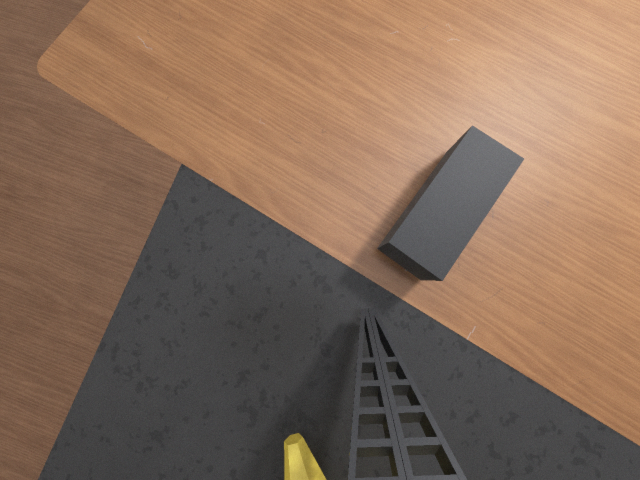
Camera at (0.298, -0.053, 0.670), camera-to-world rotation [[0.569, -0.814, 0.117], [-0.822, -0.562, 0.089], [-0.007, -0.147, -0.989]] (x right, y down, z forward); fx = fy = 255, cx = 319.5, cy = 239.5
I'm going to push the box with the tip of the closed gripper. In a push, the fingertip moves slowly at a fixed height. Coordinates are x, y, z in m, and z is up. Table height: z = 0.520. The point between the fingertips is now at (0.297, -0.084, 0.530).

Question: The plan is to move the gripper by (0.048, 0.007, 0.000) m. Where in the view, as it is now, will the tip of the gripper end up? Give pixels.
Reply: (404, 232)

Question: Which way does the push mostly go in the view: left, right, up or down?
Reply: up

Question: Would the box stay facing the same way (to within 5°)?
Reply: No

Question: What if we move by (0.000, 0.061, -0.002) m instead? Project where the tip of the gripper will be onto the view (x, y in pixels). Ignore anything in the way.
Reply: (275, 249)

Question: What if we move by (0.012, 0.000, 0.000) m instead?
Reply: (379, 294)

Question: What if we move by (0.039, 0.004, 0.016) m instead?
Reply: (409, 245)

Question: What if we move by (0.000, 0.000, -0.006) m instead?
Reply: (365, 311)
